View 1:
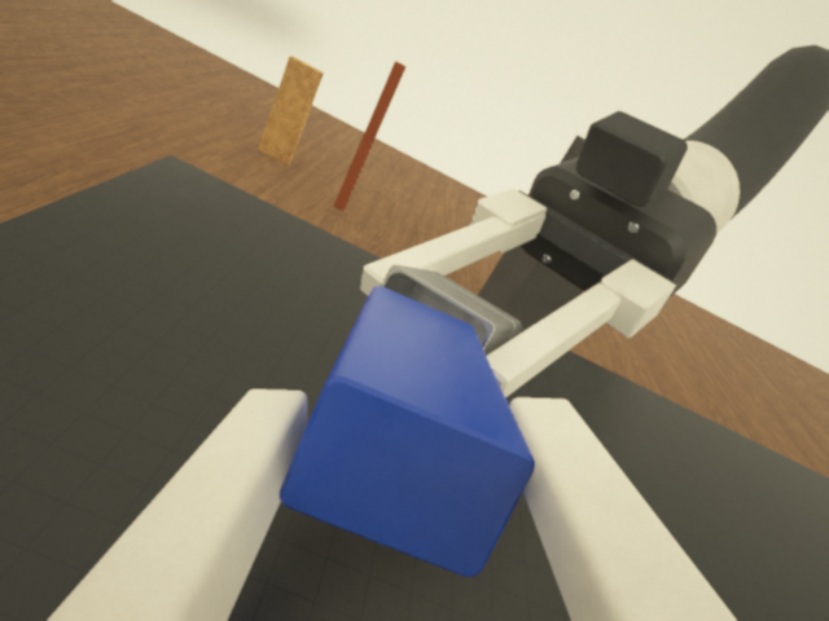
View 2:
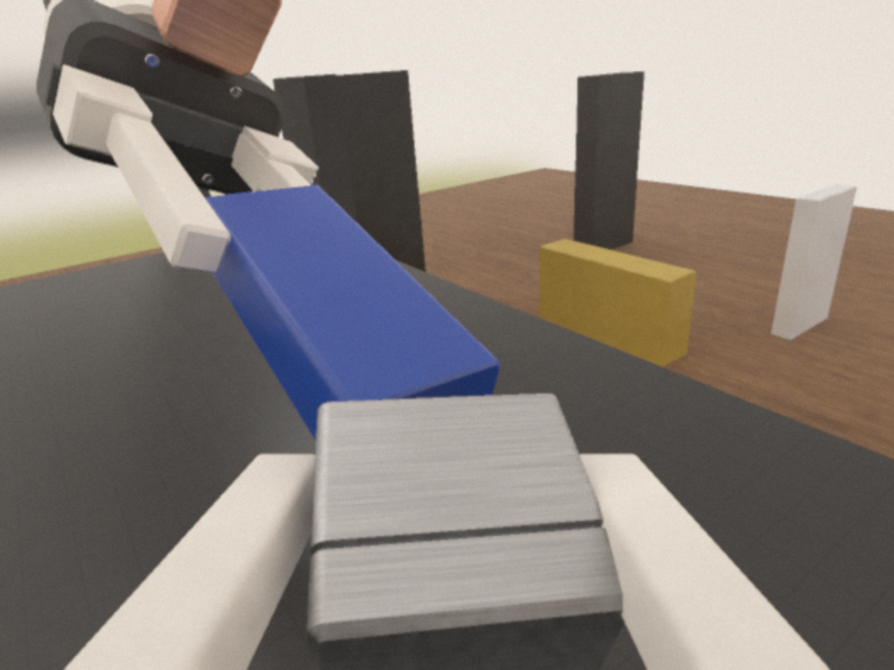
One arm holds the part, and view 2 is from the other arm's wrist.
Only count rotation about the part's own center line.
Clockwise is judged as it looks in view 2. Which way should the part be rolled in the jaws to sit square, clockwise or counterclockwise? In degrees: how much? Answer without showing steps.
Clockwise, 22°
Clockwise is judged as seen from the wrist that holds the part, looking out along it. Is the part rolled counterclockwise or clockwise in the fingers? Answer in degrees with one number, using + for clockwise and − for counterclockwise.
22
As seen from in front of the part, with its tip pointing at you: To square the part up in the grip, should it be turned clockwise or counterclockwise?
Clockwise
